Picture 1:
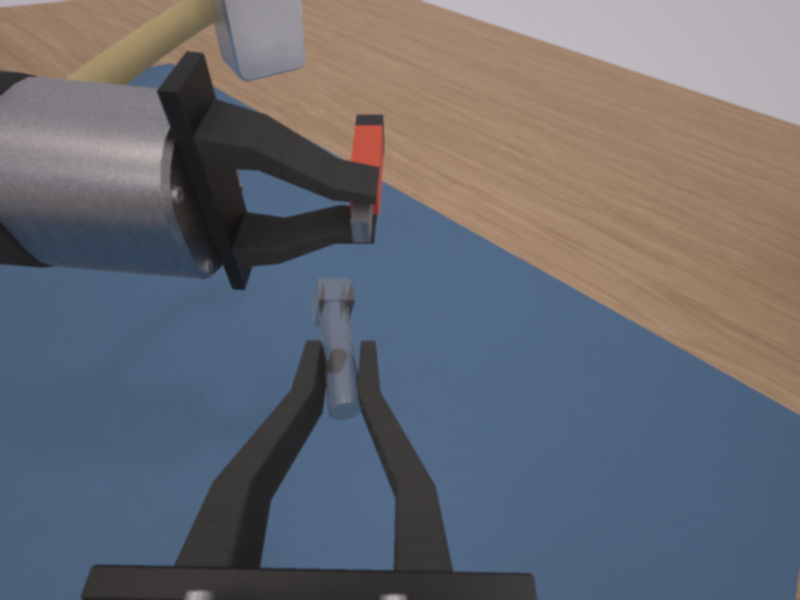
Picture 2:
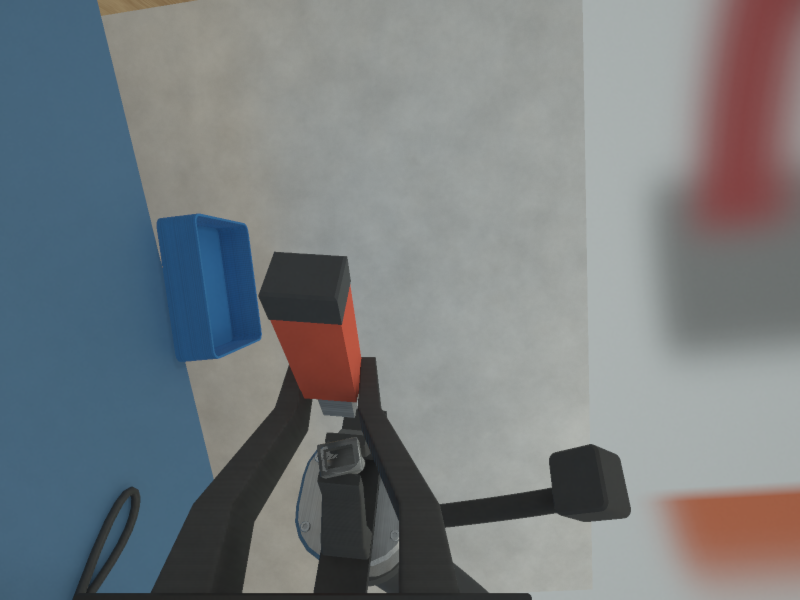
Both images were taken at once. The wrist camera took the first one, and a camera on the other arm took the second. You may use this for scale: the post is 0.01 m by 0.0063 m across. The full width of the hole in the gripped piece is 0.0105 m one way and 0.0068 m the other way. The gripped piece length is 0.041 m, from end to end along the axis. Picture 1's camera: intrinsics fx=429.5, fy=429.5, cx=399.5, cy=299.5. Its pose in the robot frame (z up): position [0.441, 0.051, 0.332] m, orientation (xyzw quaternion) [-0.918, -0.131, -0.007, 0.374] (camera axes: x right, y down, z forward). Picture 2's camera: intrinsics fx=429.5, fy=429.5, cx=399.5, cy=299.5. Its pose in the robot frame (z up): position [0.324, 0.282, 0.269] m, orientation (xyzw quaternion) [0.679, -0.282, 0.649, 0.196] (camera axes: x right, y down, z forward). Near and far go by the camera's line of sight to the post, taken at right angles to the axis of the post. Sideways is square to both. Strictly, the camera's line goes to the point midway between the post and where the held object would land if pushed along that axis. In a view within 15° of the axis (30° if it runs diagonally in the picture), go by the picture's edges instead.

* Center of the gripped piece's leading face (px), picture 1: [331, 292]
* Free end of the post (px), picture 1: [360, 232]
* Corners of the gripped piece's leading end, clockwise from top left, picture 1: [317, 277], [352, 278], [344, 305], [311, 305]
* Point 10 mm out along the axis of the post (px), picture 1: [358, 252]
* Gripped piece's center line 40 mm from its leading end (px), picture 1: [344, 407]
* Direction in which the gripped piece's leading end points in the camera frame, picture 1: [-0.18, -0.80, 0.56]
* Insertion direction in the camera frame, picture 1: [0.02, -0.80, 0.60]
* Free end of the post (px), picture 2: [340, 407]
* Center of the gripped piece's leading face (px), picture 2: [338, 456]
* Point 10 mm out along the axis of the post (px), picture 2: [344, 418]
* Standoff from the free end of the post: 25 mm
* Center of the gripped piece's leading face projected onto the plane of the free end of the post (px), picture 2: [329, 430]
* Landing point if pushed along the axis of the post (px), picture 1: [339, 236]
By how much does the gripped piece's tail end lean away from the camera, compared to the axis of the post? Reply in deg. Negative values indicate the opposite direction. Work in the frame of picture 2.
11.1
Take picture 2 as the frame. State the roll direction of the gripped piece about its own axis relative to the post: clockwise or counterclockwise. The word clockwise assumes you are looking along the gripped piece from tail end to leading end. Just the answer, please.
Clockwise
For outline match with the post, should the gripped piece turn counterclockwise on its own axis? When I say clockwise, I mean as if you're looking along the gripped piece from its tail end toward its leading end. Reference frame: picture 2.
Yes
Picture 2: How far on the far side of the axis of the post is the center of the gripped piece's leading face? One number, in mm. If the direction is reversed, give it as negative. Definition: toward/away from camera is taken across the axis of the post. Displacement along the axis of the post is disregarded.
-6
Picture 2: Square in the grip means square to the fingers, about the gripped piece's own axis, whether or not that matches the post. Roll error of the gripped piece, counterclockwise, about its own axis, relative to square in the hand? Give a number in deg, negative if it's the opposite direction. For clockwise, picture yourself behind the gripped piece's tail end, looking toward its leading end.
-16.6
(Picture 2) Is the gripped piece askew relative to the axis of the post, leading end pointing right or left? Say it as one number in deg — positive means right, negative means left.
-3.7
